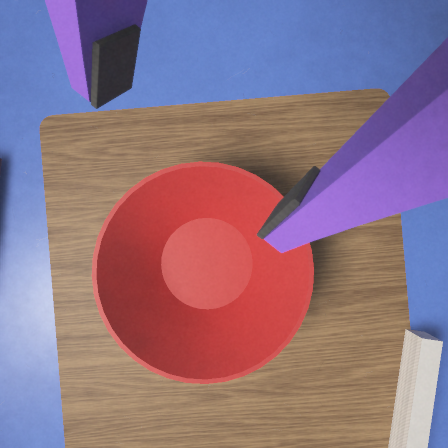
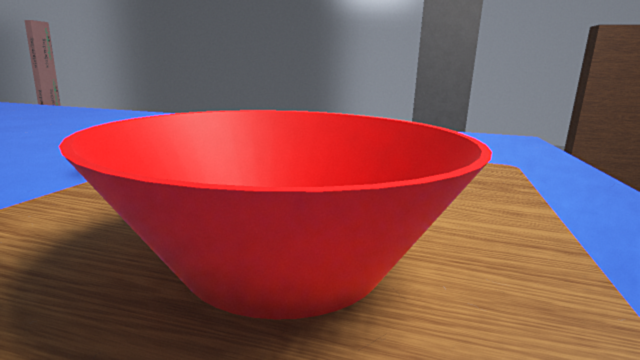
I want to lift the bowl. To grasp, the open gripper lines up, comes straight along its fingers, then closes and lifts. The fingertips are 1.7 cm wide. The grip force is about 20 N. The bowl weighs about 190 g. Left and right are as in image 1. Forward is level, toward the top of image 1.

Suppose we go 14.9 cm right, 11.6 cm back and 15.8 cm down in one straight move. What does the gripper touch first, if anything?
Nothing
